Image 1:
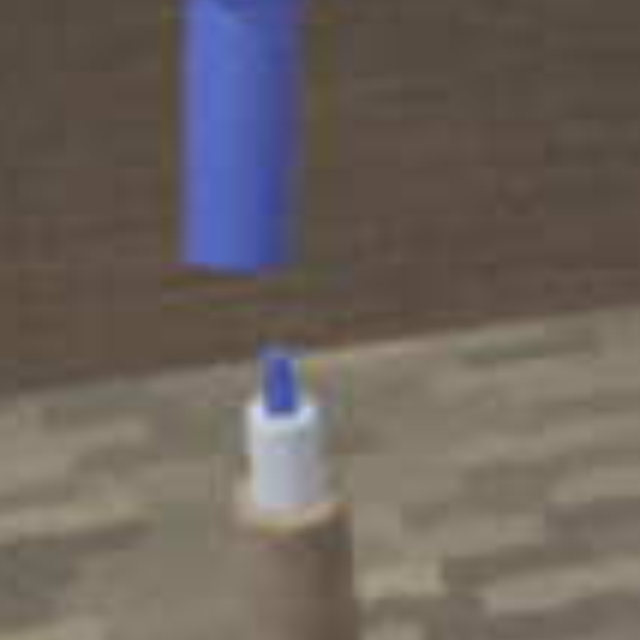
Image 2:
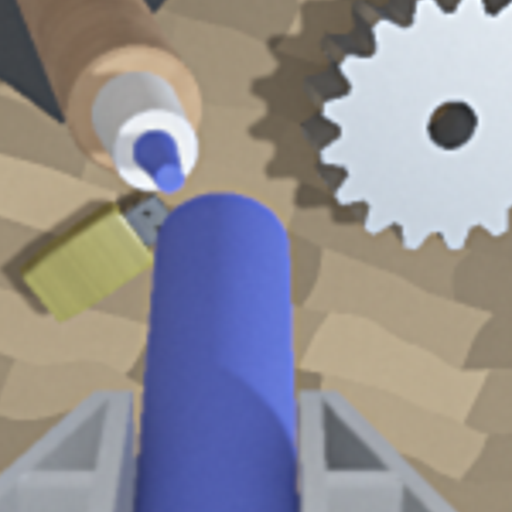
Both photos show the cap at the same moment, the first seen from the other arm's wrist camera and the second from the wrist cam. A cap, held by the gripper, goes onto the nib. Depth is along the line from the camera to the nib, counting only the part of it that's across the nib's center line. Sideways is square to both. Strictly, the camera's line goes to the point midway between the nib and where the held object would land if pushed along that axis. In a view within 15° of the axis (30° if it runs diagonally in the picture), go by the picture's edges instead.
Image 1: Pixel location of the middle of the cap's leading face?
[237, 259]
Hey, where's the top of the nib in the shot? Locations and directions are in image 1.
[275, 353]
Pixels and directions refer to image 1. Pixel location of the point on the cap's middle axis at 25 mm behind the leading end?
[241, 44]
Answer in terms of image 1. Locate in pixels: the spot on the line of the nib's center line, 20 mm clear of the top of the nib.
[258, 202]
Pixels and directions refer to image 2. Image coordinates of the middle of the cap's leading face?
[221, 248]
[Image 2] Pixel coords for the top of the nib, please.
[169, 178]
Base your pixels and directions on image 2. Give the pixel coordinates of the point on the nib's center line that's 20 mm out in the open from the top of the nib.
[212, 259]
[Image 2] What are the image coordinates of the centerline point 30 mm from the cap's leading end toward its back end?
[216, 459]
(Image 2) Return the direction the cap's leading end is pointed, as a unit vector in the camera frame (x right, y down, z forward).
[-0.01, -0.53, 0.85]
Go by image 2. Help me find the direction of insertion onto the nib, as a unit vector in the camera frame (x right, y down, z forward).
[-0.23, -0.38, 0.89]
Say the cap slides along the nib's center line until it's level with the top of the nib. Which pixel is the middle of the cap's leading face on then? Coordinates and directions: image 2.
[194, 198]
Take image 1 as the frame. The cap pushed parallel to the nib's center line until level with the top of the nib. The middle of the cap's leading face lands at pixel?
[248, 352]
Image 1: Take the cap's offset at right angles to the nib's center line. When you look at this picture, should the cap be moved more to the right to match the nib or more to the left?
right
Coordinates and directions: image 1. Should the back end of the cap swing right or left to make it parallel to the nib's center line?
left
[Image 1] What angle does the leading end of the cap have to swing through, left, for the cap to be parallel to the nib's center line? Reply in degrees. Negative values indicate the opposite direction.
-7
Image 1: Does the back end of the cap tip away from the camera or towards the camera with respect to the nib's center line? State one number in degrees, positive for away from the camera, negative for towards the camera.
14
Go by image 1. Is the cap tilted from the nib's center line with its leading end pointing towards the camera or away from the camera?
towards
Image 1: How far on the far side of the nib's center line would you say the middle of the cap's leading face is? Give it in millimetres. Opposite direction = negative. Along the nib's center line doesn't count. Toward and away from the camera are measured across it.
0.9
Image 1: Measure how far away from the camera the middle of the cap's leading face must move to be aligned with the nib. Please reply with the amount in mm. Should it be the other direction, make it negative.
-0.9
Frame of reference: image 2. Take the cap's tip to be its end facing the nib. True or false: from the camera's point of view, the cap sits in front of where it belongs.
False
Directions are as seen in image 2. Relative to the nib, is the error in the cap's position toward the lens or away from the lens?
Away from the lens
